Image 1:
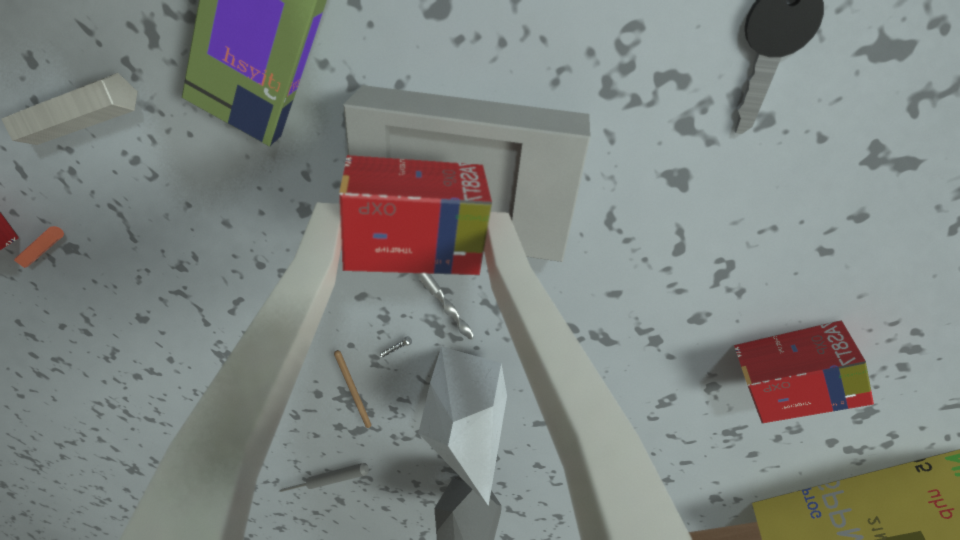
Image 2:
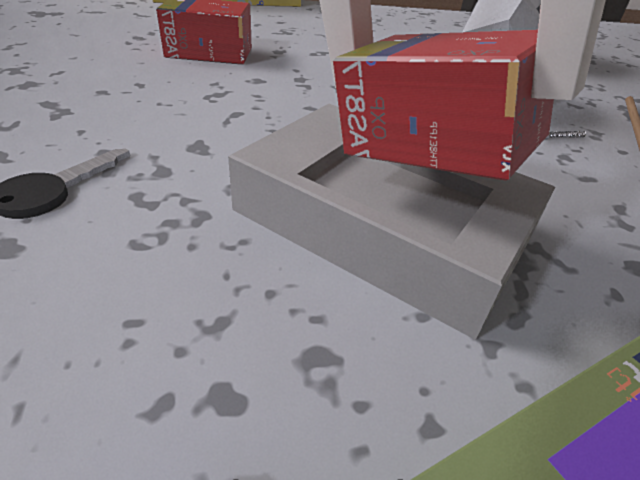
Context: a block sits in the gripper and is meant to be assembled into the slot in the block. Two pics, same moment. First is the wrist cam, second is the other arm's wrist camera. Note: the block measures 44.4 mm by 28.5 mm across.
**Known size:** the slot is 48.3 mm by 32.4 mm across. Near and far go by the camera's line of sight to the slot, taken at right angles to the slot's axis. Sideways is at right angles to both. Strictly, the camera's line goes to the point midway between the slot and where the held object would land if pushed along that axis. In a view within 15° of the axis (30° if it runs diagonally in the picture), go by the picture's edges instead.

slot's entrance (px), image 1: [451, 176]
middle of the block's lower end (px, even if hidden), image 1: [414, 196]
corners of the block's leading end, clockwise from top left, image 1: [349, 156], [479, 165], [470, 231], [351, 225]
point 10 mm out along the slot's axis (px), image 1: [445, 189]
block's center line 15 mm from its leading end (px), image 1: [414, 220]
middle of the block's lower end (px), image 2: [443, 147]
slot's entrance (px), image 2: [396, 181]
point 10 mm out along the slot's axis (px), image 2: [402, 151]
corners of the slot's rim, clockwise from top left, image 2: [296, 173], [356, 135], [493, 189], [451, 244]
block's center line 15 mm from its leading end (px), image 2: [443, 89]
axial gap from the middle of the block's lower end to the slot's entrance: 14.4 mm
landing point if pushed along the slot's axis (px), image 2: [430, 191]
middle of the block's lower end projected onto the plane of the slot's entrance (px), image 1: [423, 176]

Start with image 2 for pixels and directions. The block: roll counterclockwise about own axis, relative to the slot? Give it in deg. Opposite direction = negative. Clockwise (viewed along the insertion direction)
-3.4

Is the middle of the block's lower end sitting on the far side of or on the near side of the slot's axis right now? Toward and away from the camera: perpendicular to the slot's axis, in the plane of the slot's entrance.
near side

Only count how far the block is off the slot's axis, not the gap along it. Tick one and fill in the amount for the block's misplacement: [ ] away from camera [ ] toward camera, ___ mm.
Toward camera, 1.5 mm

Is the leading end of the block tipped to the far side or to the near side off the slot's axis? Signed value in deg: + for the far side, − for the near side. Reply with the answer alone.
-4.9

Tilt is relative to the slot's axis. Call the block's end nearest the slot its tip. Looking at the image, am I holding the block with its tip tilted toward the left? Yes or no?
No

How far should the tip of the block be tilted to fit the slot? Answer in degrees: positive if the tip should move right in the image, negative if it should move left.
-14.1°
